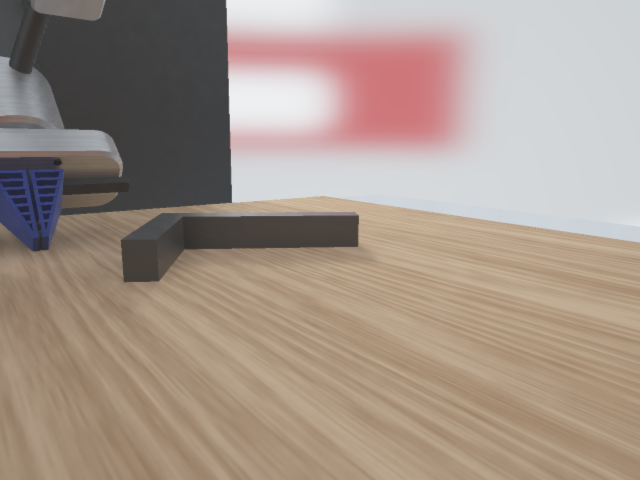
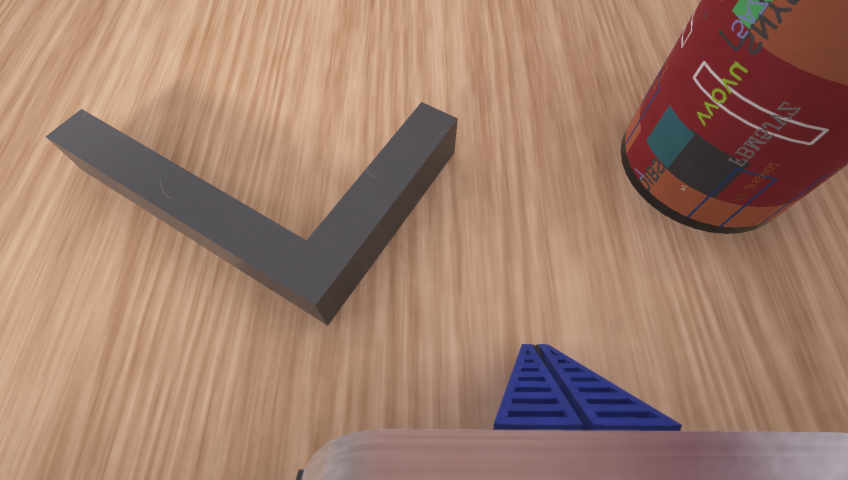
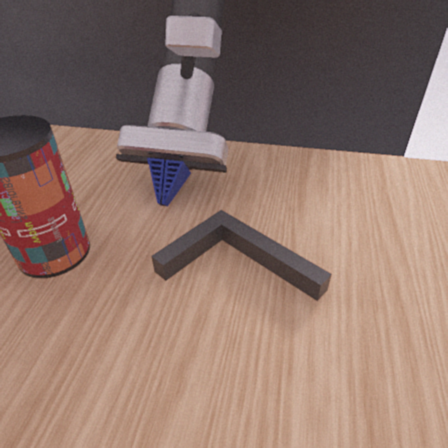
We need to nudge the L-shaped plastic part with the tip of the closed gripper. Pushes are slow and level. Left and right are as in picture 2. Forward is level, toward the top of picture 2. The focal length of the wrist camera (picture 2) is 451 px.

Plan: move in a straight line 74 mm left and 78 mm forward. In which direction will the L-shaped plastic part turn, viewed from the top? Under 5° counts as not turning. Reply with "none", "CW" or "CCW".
CCW

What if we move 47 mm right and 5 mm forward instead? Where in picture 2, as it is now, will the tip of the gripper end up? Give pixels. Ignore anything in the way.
[678, 344]

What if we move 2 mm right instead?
[539, 359]

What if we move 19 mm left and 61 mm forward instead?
[463, 197]

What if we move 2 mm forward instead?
[532, 352]

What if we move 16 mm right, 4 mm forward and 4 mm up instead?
[586, 344]
